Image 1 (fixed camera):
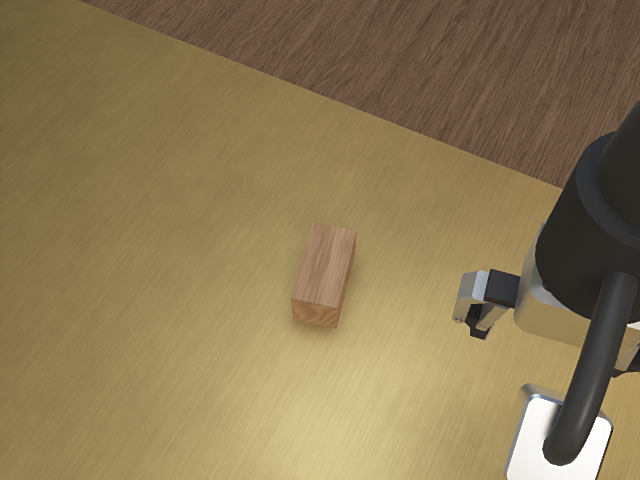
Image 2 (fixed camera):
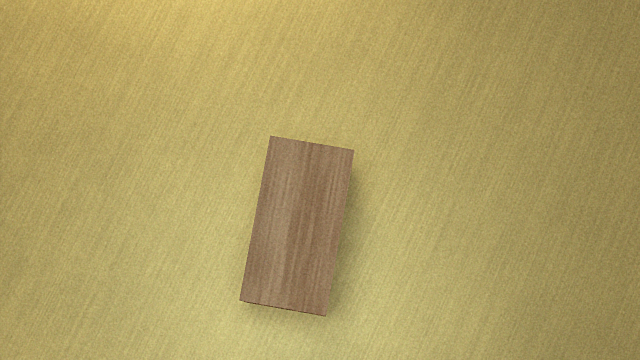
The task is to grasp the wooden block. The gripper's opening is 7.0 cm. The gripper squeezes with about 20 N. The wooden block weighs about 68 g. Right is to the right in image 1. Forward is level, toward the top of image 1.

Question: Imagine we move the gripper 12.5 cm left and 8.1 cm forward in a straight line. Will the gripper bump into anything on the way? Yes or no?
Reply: No
